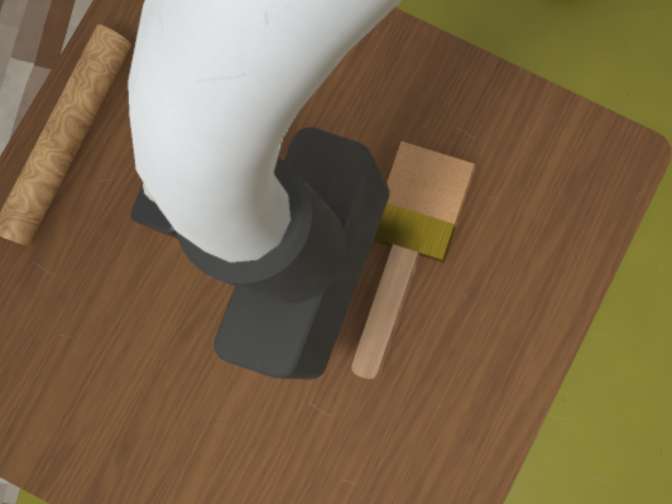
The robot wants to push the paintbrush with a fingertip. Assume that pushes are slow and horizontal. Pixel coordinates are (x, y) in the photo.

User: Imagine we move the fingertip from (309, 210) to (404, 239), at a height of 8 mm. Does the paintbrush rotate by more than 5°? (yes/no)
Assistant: no
